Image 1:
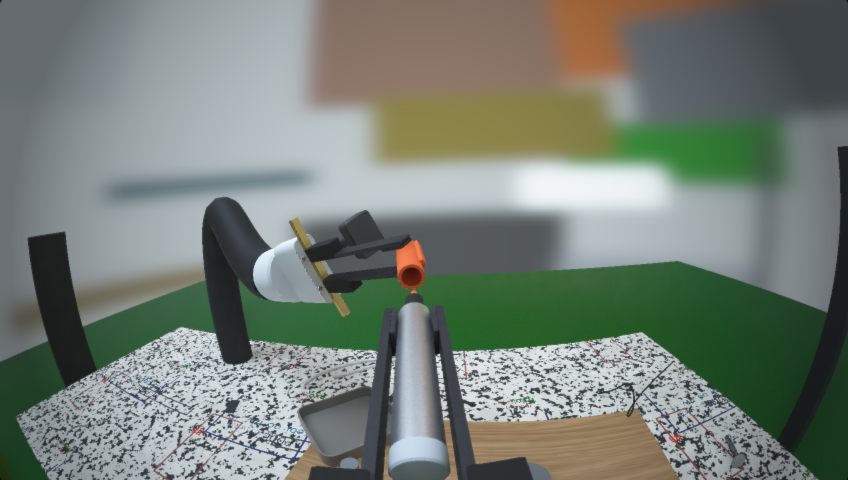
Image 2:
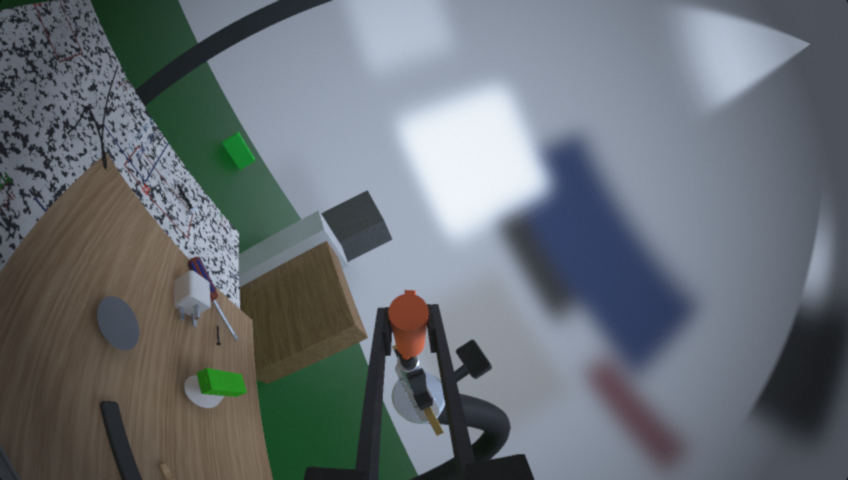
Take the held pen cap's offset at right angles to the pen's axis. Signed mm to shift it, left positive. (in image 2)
3.9 mm
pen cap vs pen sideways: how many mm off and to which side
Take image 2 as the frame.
3.9 mm, right
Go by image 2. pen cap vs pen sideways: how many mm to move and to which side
3.9 mm, left
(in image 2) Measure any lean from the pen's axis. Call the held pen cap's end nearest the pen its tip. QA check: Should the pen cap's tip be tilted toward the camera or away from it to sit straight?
The tip should be tilted 4° toward the camera.
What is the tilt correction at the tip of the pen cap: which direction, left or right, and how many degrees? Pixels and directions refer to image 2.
Right, 2°
